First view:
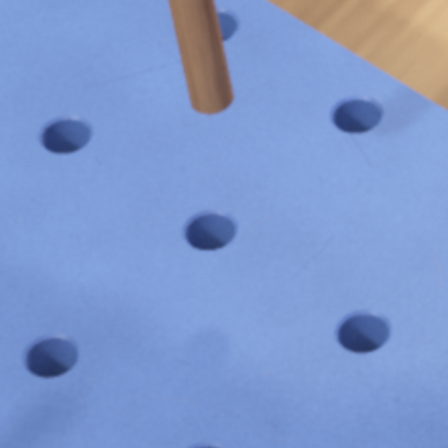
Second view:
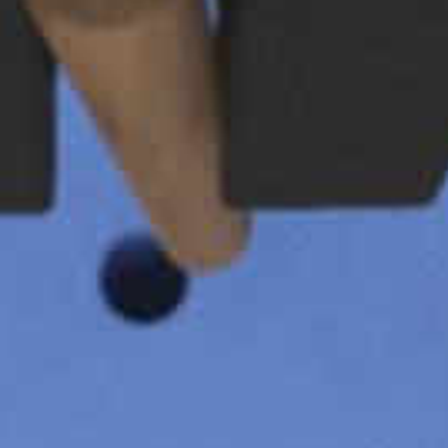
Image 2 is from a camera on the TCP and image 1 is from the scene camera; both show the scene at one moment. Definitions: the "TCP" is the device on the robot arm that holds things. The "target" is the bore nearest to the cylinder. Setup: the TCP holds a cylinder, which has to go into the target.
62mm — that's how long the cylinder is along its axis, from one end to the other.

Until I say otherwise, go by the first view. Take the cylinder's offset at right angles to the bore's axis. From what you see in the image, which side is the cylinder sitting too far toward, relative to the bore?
The right
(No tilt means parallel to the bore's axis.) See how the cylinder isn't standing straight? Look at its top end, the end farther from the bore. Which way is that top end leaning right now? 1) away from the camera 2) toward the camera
1
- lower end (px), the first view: (213, 103)
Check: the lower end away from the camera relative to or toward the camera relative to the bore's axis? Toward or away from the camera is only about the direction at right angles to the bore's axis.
toward
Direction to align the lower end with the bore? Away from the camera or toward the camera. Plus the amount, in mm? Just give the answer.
away, 3 mm
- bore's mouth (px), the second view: (144, 277)
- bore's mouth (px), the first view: (210, 230)
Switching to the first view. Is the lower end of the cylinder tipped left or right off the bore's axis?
right
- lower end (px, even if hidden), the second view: (205, 226)
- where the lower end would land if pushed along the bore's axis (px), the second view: (192, 279)
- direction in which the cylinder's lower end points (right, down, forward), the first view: [0.04, 0.80, 0.60]
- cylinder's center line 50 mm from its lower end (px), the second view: (136, 39)
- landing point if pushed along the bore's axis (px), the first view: (230, 241)
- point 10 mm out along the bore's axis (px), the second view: (144, 263)
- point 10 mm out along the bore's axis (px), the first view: (204, 186)
